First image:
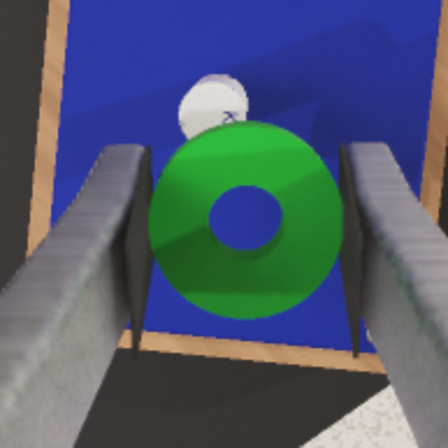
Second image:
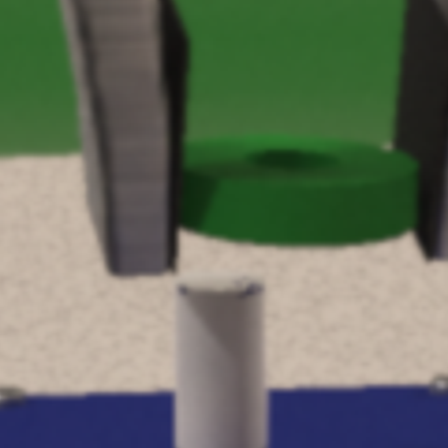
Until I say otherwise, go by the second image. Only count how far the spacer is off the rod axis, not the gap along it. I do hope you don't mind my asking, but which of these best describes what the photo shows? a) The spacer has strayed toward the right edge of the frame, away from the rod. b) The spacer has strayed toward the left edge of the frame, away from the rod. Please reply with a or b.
a

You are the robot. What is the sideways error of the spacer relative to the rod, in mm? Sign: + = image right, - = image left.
+9.0 mm

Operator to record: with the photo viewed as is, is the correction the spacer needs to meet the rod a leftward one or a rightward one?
Leftward

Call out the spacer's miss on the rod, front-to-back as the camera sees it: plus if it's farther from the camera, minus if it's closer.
-14.4 mm

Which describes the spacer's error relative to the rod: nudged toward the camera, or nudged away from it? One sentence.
It's nudged toward the camera.

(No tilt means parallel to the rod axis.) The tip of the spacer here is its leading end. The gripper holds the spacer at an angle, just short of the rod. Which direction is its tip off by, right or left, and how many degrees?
Left, 2 degrees

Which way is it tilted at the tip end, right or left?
left
